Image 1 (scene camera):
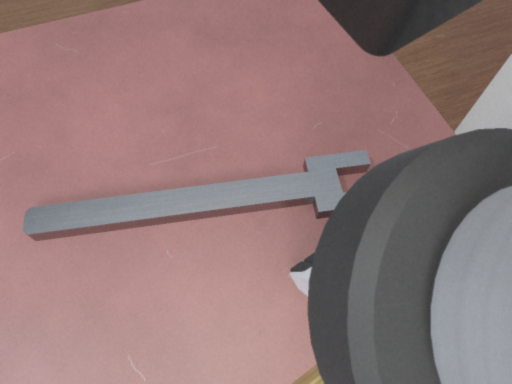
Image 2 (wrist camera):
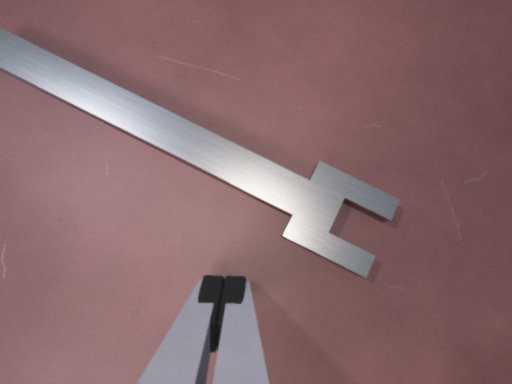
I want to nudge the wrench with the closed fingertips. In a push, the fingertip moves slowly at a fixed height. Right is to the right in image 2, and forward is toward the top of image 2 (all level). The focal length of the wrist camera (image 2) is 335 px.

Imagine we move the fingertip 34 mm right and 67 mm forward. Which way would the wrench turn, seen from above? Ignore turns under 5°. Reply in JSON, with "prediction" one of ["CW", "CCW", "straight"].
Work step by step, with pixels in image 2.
The push goes from (224, 288) to (308, 122).
In image 2, it goes mostly up.
The center of mass is at (196, 147).
The push's line passes right of the center of mass.
Pushing up, right of the center of mass, turns it counterclockwise.
Answer: {"prediction": "CCW"}

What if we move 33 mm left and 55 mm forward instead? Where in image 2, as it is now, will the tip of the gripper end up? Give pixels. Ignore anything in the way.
(147, 150)
